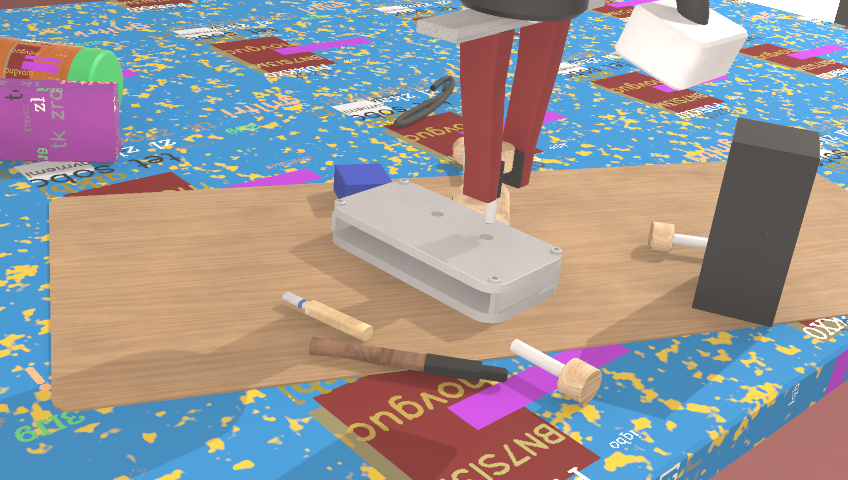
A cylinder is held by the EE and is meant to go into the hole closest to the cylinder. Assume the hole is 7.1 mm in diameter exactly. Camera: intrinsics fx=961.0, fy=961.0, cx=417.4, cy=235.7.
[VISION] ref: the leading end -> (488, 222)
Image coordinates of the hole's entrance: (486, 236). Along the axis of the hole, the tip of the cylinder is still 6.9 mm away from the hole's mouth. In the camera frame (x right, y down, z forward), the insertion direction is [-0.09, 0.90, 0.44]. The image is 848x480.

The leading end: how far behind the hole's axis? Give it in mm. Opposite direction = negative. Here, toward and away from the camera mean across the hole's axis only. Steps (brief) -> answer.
Leading end at (488, 222), hole at (486, 236)
Gap along the axis ≈ 6.9 mm
Pushed straight in, it lands at (487, 233)
Its miss has a component of 3.3 px away from the viewer
Scale that way ≈ 0.79 px/mm
Offset = 3.3 / 0.79 = 4.2 mm
So: 4.2
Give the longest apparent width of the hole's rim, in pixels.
13
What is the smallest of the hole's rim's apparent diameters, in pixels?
6
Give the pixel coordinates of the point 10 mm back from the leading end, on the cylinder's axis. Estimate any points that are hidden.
(490, 205)
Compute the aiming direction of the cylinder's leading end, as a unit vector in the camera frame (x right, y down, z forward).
[-0.09, 0.90, 0.44]
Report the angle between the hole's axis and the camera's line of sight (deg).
65
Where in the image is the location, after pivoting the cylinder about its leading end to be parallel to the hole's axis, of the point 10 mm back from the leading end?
(490, 205)
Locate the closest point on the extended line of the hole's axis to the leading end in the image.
(487, 225)
